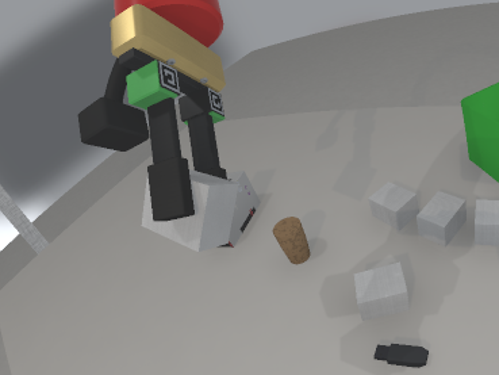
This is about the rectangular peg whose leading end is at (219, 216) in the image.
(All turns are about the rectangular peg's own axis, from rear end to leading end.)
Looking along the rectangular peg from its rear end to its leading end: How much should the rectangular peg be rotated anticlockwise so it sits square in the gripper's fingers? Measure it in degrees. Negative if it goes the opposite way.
9
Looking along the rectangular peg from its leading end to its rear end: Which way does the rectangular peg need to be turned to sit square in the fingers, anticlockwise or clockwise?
Clockwise
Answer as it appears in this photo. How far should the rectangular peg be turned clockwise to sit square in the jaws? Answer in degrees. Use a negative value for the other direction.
9
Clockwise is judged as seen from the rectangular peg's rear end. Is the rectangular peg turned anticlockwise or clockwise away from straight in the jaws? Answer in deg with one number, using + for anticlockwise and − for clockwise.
-9
